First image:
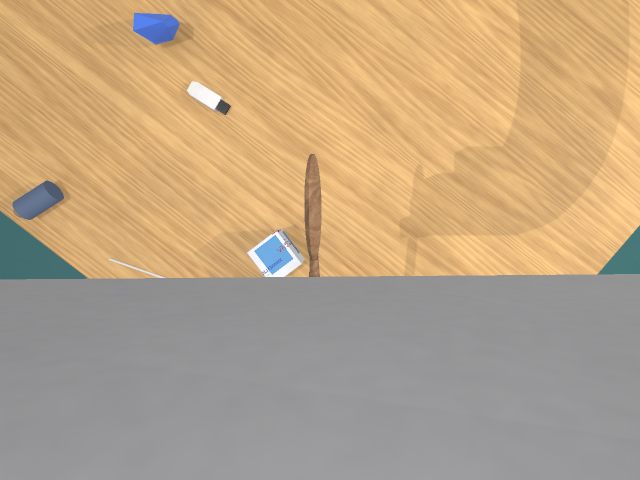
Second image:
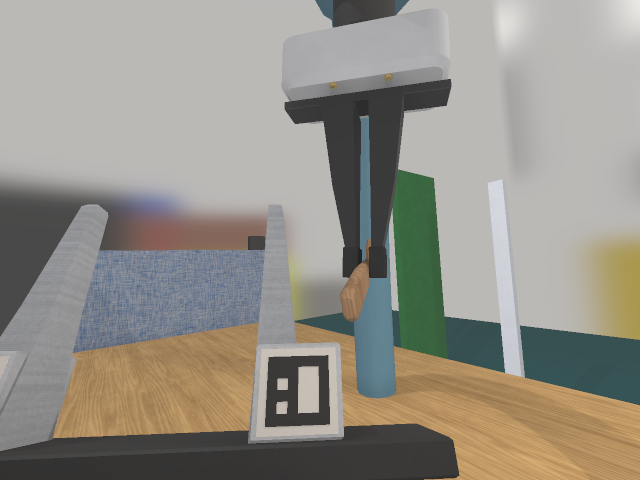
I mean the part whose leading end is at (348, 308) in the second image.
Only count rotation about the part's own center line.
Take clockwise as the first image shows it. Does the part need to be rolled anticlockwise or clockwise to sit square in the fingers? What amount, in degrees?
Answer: anticlockwise, 6°
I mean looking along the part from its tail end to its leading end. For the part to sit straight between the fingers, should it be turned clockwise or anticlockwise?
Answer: anticlockwise
